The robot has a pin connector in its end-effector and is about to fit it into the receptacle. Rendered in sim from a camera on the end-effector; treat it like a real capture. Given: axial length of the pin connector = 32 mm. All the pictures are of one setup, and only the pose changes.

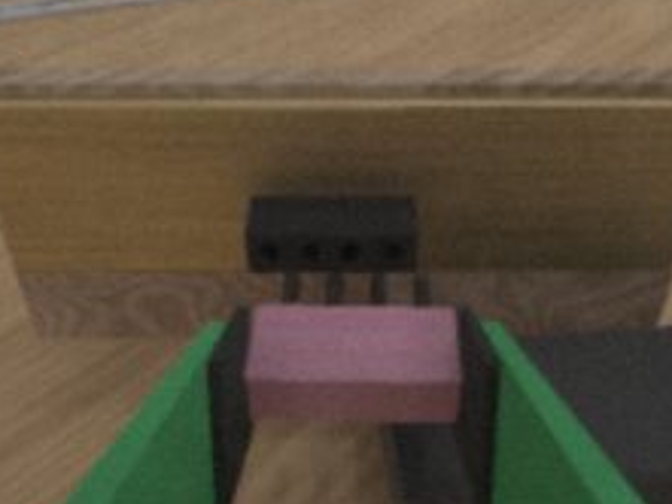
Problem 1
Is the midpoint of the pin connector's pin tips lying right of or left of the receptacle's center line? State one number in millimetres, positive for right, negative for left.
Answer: +4.9

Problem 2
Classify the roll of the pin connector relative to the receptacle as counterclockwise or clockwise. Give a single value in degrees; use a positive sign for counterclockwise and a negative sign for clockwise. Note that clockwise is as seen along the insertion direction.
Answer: 0.0

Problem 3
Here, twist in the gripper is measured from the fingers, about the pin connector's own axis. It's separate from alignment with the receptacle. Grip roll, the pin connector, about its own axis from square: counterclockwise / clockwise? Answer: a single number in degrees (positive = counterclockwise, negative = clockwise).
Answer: 0.0

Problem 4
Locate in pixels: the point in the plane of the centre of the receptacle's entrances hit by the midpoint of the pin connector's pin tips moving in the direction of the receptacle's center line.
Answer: (356, 252)

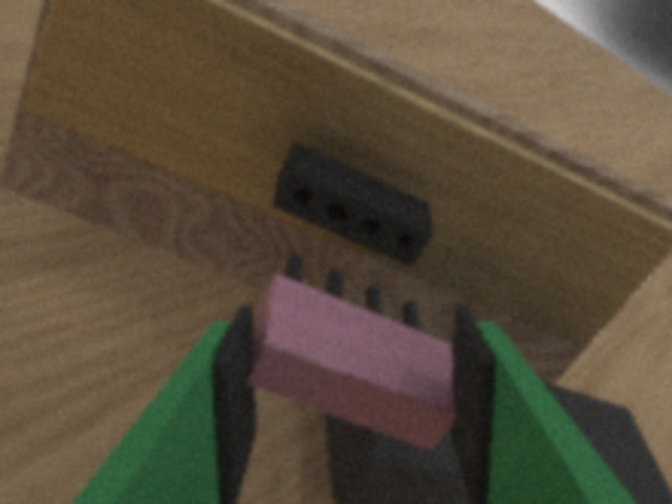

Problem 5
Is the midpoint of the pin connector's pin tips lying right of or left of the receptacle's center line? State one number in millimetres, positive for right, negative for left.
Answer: 0.0

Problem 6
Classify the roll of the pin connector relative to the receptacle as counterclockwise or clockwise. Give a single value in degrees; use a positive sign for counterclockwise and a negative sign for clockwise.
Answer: 0.0

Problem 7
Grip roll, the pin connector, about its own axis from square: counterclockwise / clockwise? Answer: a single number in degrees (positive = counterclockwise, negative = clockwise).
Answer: -26.5

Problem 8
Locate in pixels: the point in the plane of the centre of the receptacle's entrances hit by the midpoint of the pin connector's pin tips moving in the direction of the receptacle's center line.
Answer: (353, 221)

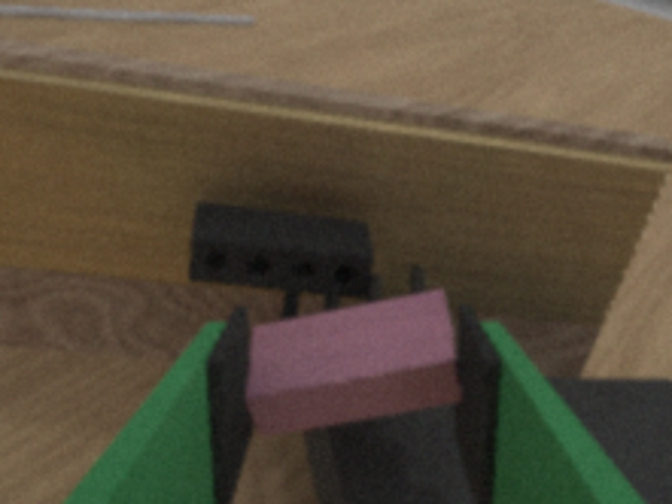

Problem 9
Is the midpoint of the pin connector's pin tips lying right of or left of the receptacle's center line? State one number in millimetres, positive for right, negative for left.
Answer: +13.0

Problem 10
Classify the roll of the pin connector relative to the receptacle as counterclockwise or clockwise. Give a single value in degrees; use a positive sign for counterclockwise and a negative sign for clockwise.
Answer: +24.3

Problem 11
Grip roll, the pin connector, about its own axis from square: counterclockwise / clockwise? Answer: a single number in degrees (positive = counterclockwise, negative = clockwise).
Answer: +13.9

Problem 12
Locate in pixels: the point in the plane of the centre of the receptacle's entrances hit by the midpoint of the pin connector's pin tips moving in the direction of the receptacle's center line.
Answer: (352, 280)

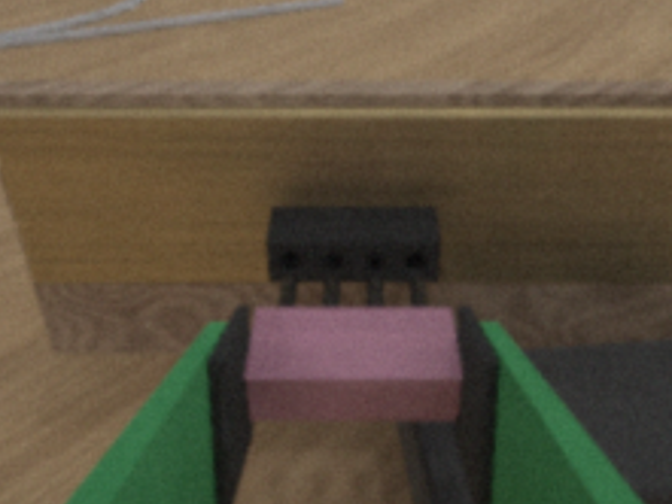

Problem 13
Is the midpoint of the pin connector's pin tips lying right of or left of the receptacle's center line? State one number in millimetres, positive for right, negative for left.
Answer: 0.0

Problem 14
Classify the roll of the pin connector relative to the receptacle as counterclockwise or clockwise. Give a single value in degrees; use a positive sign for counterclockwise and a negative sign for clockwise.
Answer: 0.0

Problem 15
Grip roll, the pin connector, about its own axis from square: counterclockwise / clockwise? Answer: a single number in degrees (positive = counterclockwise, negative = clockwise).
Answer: 0.0

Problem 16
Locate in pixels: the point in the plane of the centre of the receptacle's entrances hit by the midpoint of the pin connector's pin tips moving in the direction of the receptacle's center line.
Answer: (353, 263)

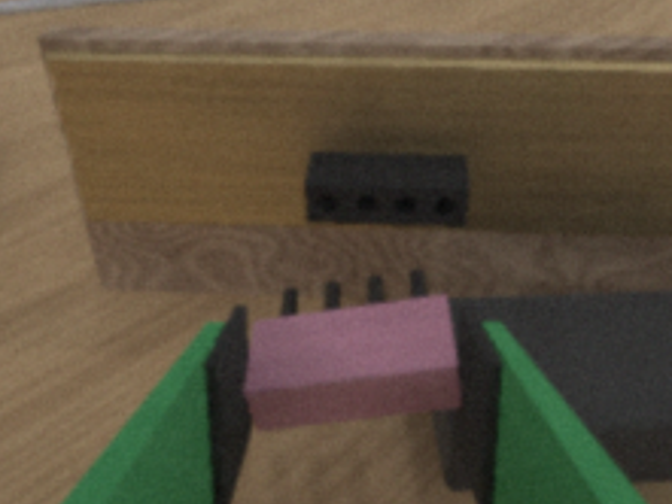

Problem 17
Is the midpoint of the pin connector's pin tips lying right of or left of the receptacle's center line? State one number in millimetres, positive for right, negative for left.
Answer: -5.4

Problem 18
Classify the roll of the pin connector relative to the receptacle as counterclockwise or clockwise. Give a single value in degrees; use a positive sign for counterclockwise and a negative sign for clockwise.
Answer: +9.8

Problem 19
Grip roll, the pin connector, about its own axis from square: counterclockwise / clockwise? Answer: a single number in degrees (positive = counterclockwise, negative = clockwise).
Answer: +9.8

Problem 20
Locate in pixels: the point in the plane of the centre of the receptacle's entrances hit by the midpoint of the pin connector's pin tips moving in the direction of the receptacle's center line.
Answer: (359, 221)

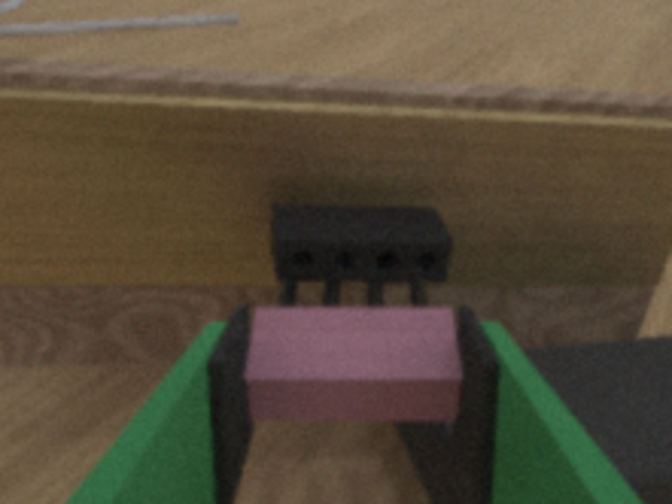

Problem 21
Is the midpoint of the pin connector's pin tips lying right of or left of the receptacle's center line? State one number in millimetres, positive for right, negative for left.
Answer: -3.6

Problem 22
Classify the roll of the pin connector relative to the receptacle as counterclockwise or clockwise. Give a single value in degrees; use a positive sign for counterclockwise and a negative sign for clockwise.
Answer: +6.5

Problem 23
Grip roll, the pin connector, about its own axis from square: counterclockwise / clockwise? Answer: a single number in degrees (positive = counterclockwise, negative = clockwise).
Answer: 0.0

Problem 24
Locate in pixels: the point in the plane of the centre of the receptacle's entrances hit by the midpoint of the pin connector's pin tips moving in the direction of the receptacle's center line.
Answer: (349, 273)

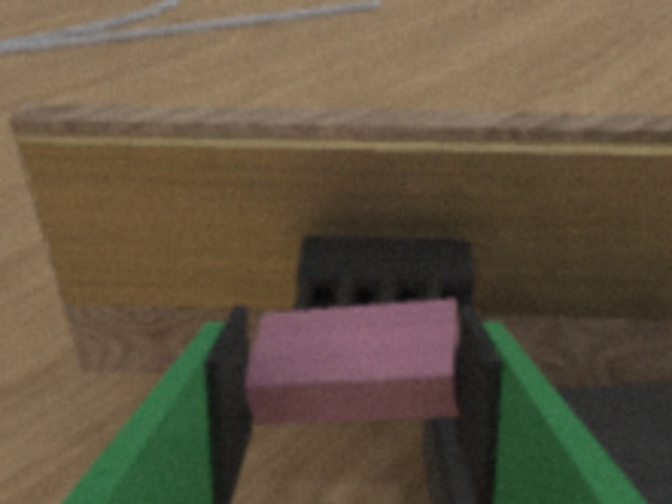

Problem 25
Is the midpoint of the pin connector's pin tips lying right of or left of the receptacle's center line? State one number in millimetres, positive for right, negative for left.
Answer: -3.0

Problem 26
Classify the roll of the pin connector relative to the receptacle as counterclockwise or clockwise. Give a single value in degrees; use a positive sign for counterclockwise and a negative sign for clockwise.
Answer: +10.5

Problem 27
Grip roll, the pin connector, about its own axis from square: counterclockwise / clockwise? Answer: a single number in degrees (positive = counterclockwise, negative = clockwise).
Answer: +10.7

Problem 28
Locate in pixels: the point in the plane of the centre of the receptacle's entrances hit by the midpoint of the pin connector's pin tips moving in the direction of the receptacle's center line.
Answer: (369, 276)

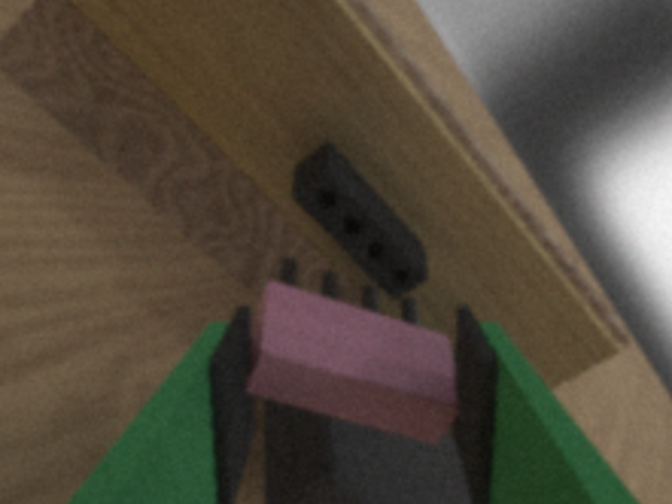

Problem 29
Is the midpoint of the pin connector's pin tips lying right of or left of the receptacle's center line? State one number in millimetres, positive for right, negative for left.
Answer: -2.7

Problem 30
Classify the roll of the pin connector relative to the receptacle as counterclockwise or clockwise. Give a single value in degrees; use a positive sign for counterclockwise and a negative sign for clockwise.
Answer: +28.1

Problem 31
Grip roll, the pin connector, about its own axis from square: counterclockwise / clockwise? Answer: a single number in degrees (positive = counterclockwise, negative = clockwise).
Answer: -22.3

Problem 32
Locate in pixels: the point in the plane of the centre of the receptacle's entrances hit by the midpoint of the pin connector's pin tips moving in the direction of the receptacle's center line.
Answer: (349, 234)
